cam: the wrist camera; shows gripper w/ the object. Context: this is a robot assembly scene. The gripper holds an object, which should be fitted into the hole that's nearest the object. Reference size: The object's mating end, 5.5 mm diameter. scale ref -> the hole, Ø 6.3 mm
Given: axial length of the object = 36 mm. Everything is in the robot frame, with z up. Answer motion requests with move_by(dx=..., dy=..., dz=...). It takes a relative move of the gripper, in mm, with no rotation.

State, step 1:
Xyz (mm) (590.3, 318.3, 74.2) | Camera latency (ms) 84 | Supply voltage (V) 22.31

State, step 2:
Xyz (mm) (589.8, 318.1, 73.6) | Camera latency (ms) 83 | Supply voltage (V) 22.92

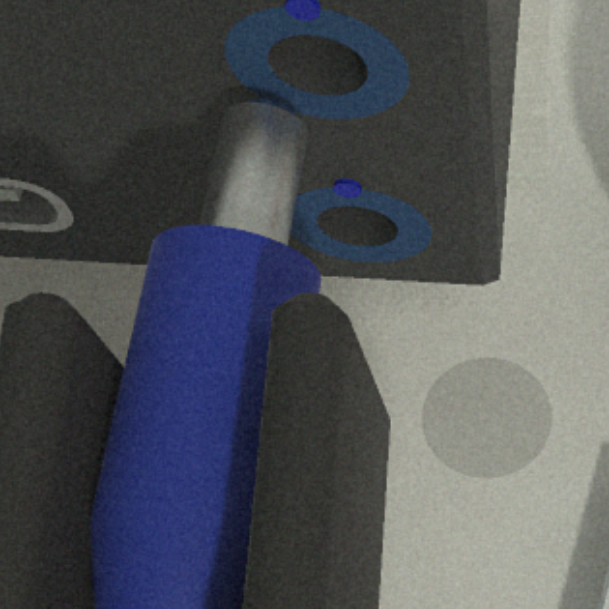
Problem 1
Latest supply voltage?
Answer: 22.92 V
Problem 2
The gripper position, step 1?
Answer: (590.3, 318.3, 74.2)
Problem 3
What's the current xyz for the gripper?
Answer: (589.8, 318.1, 73.6)
